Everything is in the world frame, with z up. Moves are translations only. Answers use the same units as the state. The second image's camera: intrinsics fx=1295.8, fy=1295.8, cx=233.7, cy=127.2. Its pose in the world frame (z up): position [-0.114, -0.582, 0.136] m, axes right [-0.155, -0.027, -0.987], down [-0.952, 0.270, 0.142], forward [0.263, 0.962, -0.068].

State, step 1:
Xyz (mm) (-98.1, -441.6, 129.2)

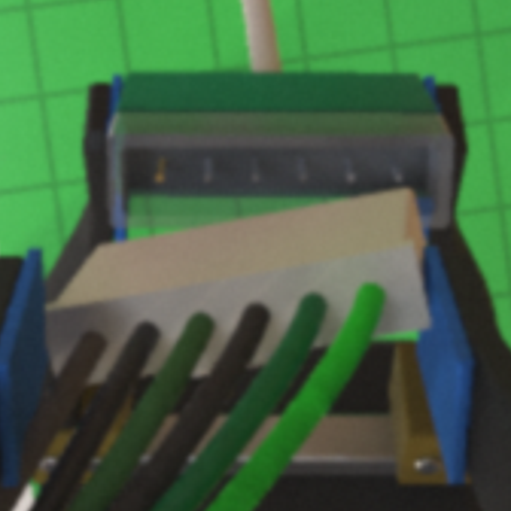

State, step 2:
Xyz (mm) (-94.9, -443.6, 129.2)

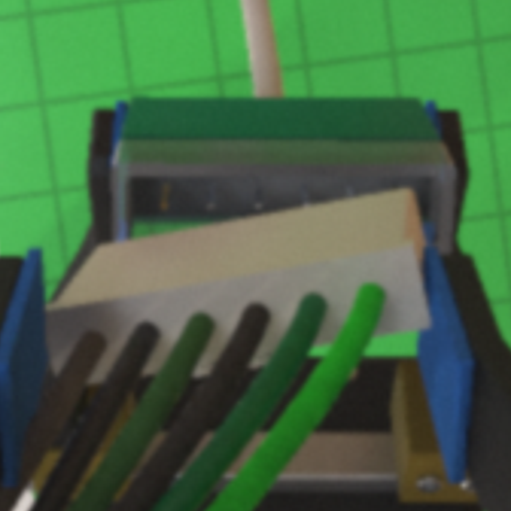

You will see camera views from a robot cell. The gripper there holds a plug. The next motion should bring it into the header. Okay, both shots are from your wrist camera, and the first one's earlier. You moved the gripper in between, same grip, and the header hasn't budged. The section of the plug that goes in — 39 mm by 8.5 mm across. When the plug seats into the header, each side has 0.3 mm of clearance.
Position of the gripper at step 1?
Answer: (-98.1, -441.6, 129.2)

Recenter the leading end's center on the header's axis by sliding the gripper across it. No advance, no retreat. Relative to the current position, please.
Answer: (0.6, -0.8, -3.4)
